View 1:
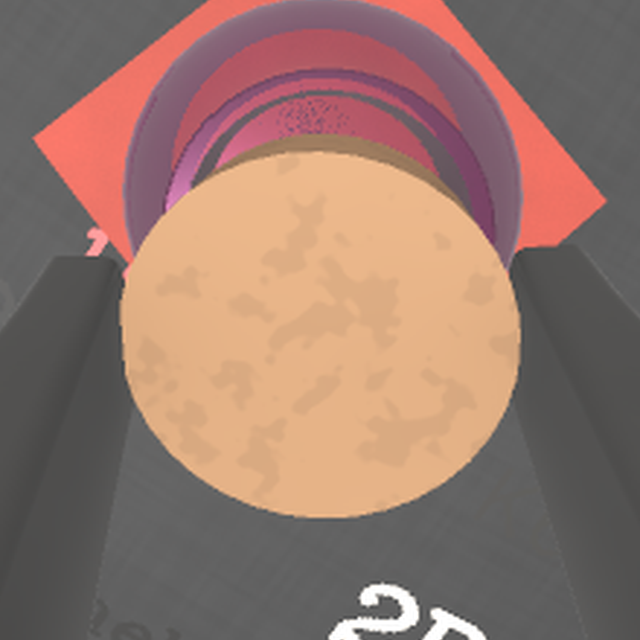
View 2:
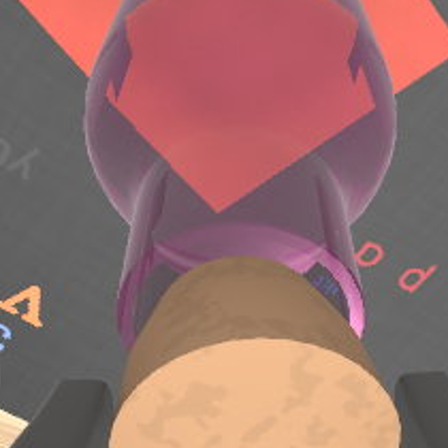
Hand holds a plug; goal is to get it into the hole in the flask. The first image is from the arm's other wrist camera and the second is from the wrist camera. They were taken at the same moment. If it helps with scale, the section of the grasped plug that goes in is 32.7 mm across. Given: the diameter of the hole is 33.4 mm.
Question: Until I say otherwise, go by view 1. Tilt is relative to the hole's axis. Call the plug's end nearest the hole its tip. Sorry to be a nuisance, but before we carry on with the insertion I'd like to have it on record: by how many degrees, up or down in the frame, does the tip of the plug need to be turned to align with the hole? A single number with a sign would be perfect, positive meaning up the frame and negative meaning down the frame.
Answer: -10°
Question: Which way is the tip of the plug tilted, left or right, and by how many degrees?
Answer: Right, 3 degrees
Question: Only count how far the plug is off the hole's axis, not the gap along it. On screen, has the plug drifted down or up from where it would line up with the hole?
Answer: Down
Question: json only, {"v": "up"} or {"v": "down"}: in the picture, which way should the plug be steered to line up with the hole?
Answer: {"v": "up"}
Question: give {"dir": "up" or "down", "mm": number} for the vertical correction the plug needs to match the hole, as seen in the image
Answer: {"dir": "up", "mm": 1.9}
